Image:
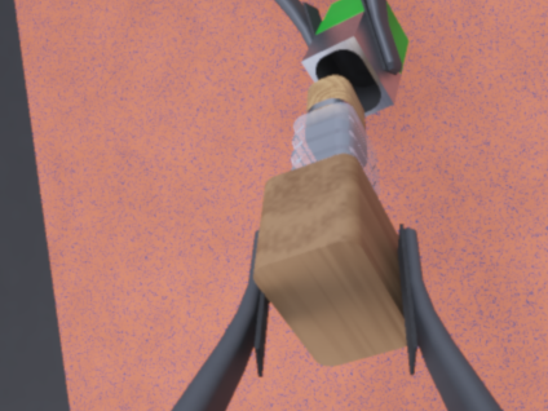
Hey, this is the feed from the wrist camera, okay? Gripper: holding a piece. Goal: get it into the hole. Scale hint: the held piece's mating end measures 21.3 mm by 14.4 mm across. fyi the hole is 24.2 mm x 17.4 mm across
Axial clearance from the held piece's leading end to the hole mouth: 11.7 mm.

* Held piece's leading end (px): (336, 103)
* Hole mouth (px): (348, 83)
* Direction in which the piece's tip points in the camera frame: [-0.03, -0.62, 0.78]
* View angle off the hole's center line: 29°
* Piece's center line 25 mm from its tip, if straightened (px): (320, 145)
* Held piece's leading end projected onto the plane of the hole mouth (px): (342, 86)

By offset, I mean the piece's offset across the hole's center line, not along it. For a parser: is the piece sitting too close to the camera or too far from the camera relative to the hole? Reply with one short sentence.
It is too far from the camera.

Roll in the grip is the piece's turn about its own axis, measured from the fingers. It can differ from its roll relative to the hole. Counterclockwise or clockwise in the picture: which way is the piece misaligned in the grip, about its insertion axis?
counterclockwise

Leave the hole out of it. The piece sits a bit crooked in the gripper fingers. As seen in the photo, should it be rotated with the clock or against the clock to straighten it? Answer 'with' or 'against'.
with

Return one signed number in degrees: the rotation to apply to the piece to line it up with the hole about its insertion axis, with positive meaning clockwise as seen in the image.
-8

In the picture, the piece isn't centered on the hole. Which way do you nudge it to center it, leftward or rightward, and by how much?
Rightward, 1 mm

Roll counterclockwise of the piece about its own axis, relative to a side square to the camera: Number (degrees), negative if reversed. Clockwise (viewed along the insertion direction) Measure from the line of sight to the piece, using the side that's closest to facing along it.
+23
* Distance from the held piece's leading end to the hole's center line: 2 mm
